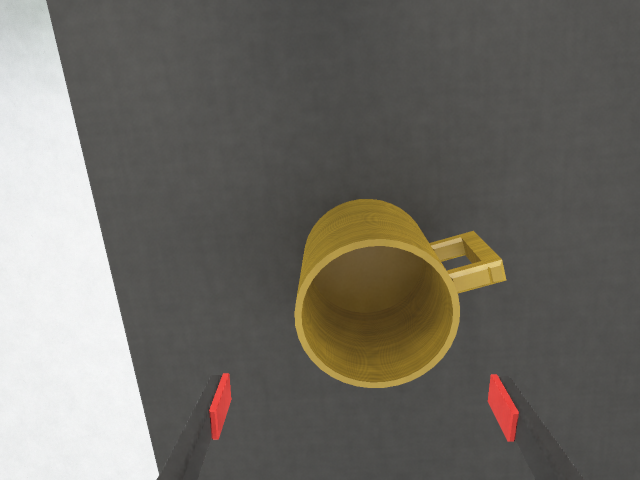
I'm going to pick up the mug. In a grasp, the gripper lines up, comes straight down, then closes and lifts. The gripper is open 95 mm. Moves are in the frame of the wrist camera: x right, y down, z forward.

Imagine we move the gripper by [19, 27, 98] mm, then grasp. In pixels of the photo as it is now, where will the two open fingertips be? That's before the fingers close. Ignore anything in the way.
[294, 381] and [460, 382]

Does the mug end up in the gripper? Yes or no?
No

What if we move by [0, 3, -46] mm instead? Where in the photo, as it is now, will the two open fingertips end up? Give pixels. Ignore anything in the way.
[198, 448] and [549, 451]

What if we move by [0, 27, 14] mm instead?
[237, 443] and [476, 445]

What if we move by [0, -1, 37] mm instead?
[246, 357] and [459, 358]
